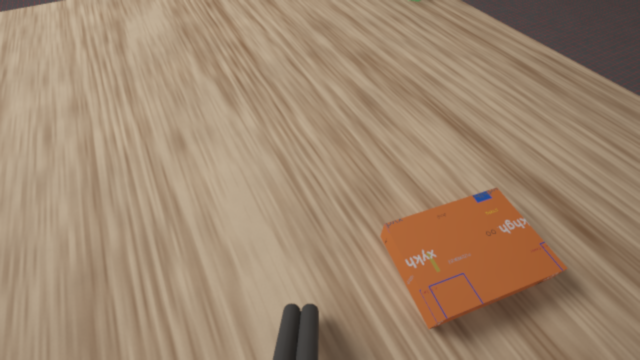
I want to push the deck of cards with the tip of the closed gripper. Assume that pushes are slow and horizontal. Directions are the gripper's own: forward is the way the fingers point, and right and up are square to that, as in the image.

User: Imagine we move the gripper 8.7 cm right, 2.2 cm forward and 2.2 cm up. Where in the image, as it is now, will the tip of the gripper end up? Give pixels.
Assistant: [443, 260]

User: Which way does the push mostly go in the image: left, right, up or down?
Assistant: right

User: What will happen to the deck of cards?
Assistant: It slides along with almost no turn.
